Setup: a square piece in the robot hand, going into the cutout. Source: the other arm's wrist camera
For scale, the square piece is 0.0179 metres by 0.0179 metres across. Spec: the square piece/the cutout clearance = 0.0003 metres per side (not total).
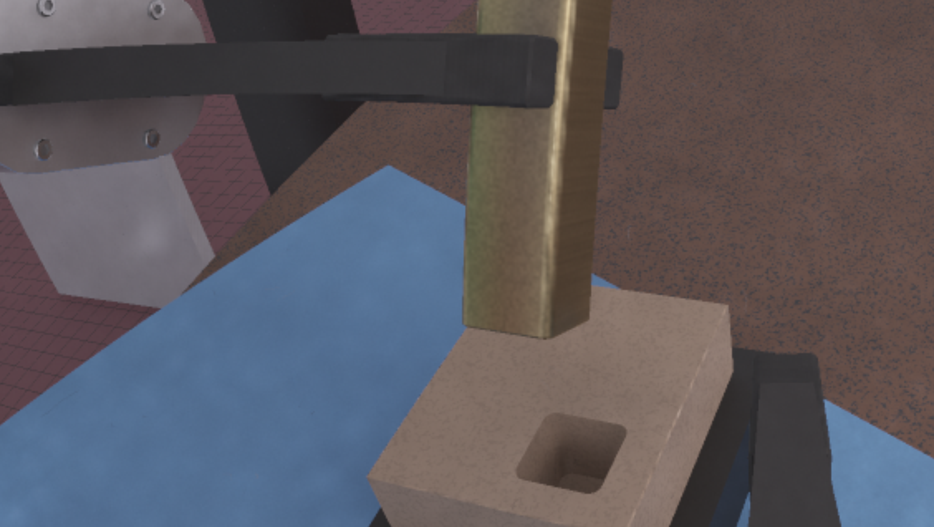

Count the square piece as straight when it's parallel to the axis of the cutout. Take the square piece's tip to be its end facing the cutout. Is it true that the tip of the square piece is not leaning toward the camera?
No
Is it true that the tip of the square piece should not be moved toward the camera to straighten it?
Yes
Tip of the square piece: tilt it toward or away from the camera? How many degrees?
Away, 25°
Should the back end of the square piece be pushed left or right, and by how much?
Left, 16°
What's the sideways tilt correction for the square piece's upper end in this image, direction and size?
Left, 16°
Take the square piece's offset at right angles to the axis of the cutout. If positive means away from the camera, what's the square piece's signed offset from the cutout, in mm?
+1.6 mm
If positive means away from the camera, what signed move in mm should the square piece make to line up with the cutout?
-1.6 mm
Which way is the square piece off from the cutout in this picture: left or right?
left
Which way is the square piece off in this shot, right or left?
It's off to the left.
